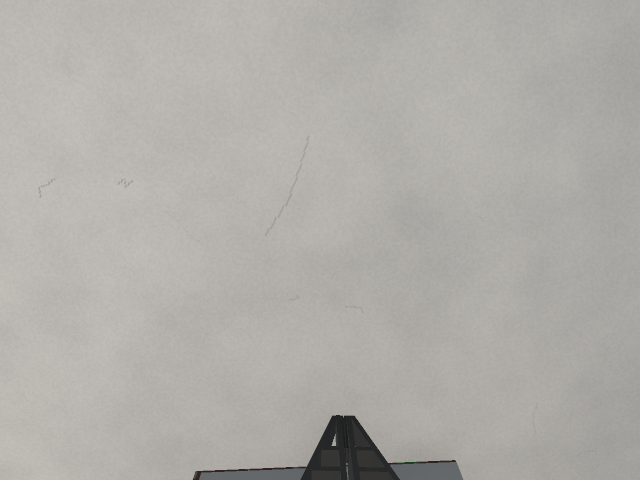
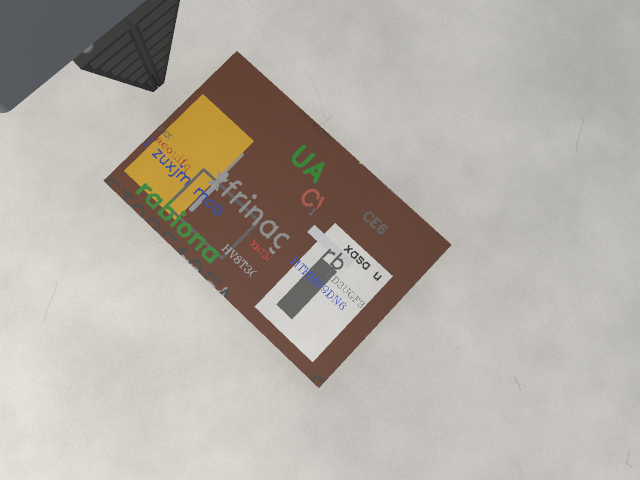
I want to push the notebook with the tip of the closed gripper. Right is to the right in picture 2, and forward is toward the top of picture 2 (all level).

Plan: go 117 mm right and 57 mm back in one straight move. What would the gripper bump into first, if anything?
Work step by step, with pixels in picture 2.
Path of the gripper's tip: (155, 83) to (413, 205)
Height above the table: 4 mm to 4 mm
After 16 mm, a finger hits the notebook at (197, 90).
Answer: The notebook
